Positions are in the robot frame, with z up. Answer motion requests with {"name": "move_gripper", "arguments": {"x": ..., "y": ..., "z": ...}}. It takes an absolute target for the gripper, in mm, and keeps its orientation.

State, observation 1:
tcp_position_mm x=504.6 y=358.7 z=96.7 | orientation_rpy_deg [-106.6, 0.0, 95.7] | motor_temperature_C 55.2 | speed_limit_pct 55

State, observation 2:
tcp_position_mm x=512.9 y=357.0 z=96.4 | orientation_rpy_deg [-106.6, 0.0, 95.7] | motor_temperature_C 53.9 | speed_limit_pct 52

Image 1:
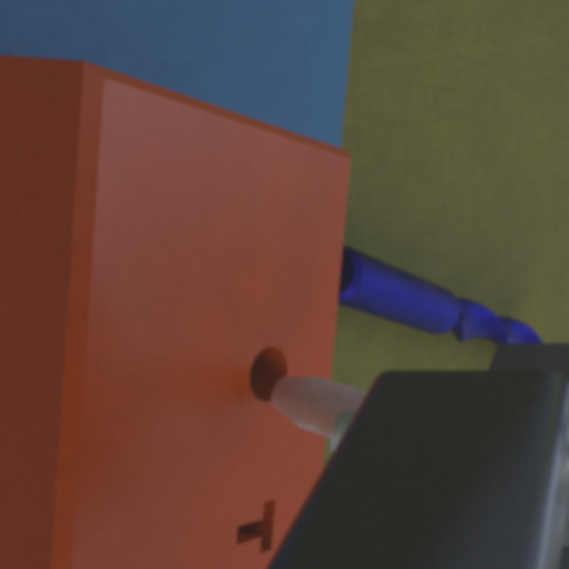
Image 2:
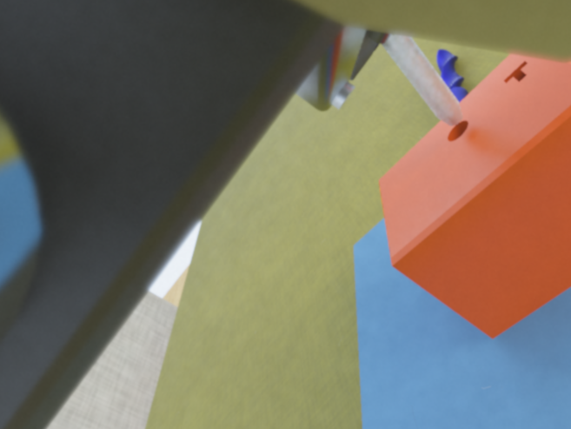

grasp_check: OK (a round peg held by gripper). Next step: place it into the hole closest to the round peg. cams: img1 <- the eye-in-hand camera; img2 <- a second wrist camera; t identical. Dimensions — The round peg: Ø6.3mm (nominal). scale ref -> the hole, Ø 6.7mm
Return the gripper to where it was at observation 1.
{"name": "move_gripper", "arguments": {"x": 504.6, "y": 358.7, "z": 96.7}}

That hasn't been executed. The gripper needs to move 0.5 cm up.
{"name": "move_gripper", "arguments": {"x": 512.9, "y": 357.0, "z": 101.4}}
